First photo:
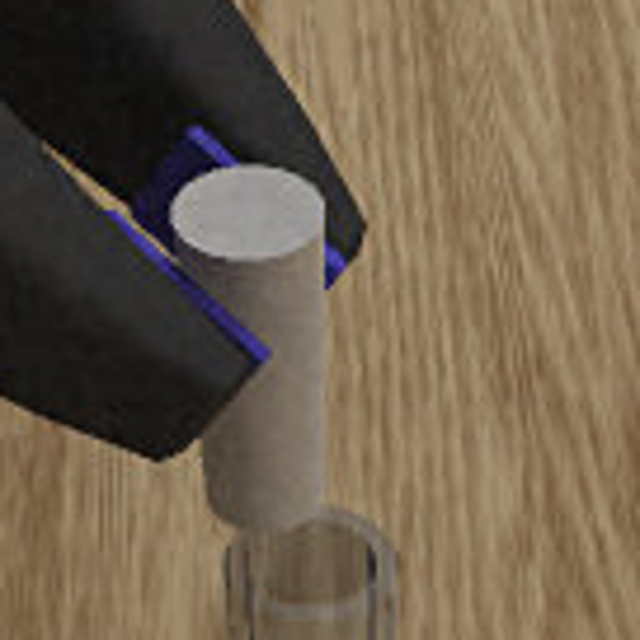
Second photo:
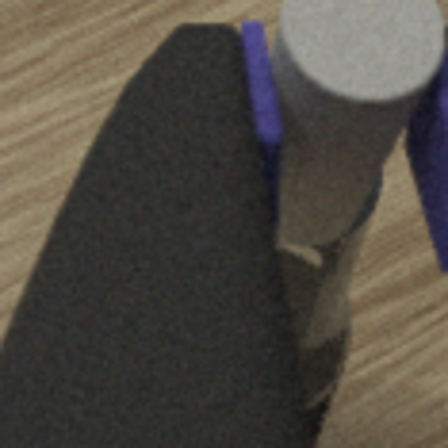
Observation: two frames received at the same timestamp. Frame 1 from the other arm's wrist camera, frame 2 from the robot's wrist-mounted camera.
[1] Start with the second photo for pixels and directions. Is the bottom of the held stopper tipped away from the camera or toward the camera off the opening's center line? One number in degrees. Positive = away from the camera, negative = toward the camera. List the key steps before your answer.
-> Bottom at [301, 189]
30 mm back along its center line: [352, 51]
If it were straight, that would be at [333, 54]
The difference has a component of 7.0 px away from the camera
At about 10.18 px/mm, that's 7.0 / 10.18 = 0.7 mm
Its tail end leans asin(0.7 / 30) = 1° that way, so its bottom points toward the camera
Final answer: -1

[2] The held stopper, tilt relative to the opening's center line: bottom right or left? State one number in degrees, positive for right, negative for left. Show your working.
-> Bottom at [301, 189]
30 mm back along its center line: [352, 51]
If it were straight, that would be at [333, 54]
The difference has a component of 18.1 px right
At about 11.68 px/mm, that's 18.1 / 11.68 = 1.5 mm
Its tail end leans asin(1.5 / 30) = 3° that way, so its bottom points left
Final answer: -3

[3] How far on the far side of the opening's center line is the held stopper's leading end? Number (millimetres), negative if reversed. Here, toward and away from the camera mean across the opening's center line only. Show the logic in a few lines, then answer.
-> The second photo: bottom at [301, 189], opening at [298, 166]
The first photo: bottom at [265, 491], opening at [310, 562]
Let g be the gap along the axis, d the offset away from the second photo's camera, and s the offset to the right in the second photo
s ≈ 0.9 mm
In the second photo it looks -2.2 mm out along the axis: 0.41 g + 0.91 d - 0.01 s = -2.2
In the first photo it looks 7.3 mm out along the axis: 0.74 g - 0.46 d - 0.49 s = 7.3
Solving: g = 7.0 mm, d = -5.6 mm
Final answer: -5.6
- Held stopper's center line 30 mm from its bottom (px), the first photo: [251, 255]
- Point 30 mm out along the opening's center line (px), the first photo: [307, 326]
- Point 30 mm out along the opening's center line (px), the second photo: [327, 35]
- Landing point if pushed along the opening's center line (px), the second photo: [295, 215]
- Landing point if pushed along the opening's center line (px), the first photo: [267, 542]

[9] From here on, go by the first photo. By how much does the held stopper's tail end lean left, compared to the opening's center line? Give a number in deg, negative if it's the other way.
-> 1
